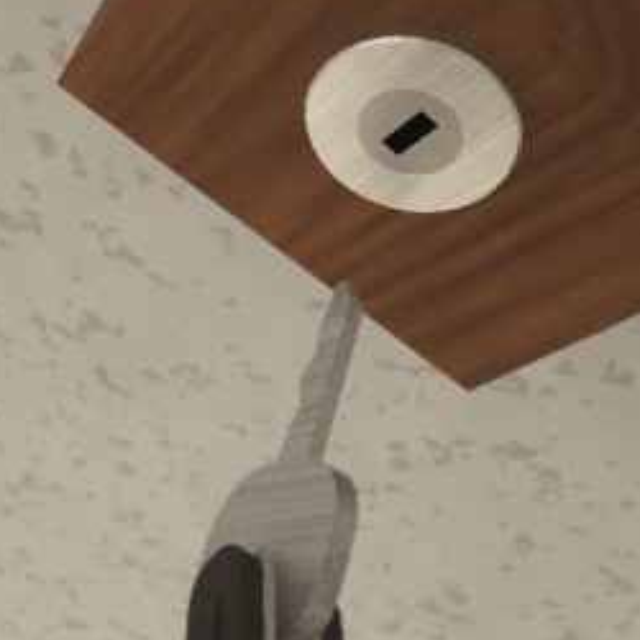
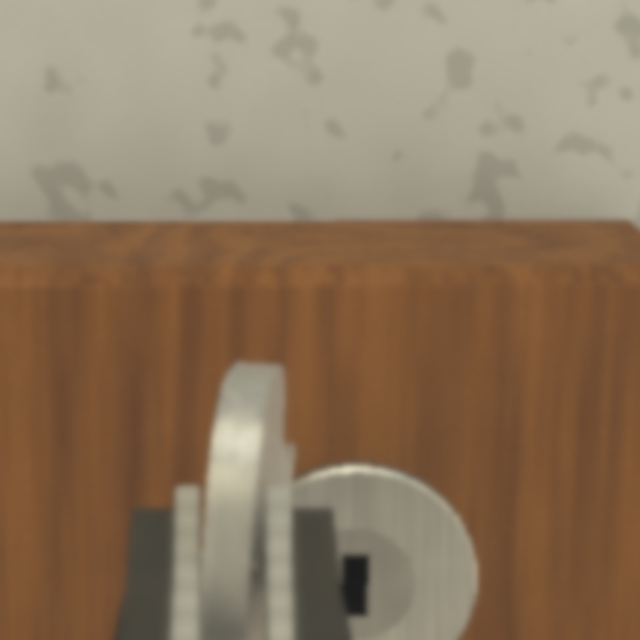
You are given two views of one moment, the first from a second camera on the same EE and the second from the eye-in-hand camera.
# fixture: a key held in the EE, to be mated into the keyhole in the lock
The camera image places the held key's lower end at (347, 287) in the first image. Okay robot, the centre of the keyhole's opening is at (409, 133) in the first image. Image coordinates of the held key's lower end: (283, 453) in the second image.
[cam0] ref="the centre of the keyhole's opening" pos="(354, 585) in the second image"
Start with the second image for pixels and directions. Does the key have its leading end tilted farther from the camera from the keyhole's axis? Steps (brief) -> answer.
Leading end at (283, 453)
30 mm back along its center line: (252, 513)
If it were straight, that would be at (296, 571)
The difference has a component of 61.4 px closer to the camera
At about 11.97 px/mm, that's 61.4 / 11.97 = 5.1 mm
Its back end leans asin(5.1 / 30) = 10° that way, so its leading end points farther from the camera
Answer: Yes
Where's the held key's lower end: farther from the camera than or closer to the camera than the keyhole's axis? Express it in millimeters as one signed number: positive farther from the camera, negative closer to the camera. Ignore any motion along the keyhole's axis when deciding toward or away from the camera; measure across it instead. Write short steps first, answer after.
The second image: leading end at (283, 453), keyhole at (354, 585)
The first image: leading end at (347, 287), keyhole at (409, 133)
Let g be the gap along the axis, d the offset away from the second image's camera, and s the offset to the right in the second image
s ≈ -5.0 mm
In the second image it looks -13.5 mm out along the axis: 0.39 g + 0.92 d + 0.03 s = -13.5
In the first image it looks 19.7 mm out along the axis: 0.67 g - 0.69 d - 0.26 s = 19.7
Solving: g = 8.7 mm, d = -18.2 mm
Answer: -18.2
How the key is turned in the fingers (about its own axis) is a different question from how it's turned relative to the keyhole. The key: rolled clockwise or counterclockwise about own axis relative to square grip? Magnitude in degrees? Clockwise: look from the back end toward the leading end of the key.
4 degrees clockwise
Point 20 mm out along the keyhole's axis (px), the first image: (370, 260)
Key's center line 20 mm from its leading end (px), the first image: (306, 430)
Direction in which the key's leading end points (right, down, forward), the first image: [0.27, -0.90, 0.34]
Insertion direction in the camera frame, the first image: [0.27, -0.81, 0.51]
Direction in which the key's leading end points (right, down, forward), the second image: [0.11, -0.08, 0.99]
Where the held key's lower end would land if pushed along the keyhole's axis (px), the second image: (280, 426)
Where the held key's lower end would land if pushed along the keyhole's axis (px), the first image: (363, 236)
